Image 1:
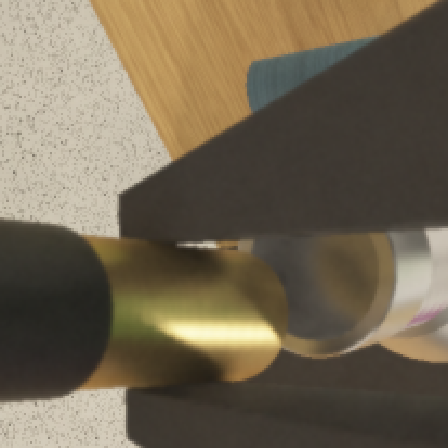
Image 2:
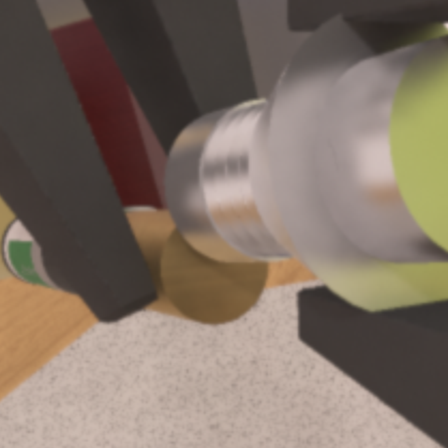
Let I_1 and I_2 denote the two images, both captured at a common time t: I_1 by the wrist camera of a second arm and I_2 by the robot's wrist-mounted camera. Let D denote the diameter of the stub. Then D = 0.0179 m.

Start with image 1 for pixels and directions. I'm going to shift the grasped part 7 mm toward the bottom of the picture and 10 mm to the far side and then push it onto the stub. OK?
Not yet. Swing the grasped part's back end 8° toward the bottom of the picture, pivoting on its leading end. Then make that move, and push it straight on.
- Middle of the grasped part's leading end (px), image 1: (311, 270)
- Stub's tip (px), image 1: (230, 315)
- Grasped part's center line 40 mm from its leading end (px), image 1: (432, 246)
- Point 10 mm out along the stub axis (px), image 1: (267, 316)
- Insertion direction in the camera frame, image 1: [-0.68, -0.01, -0.73]
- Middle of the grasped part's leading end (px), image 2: (232, 186)
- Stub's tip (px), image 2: (215, 266)
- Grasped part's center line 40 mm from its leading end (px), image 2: (401, 158)
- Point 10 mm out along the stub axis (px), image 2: (241, 269)
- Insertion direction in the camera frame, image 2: [-0.39, 0.04, 0.92]
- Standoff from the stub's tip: 2 mm
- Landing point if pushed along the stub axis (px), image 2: (226, 186)
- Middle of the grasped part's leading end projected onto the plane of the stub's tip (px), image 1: (302, 269)
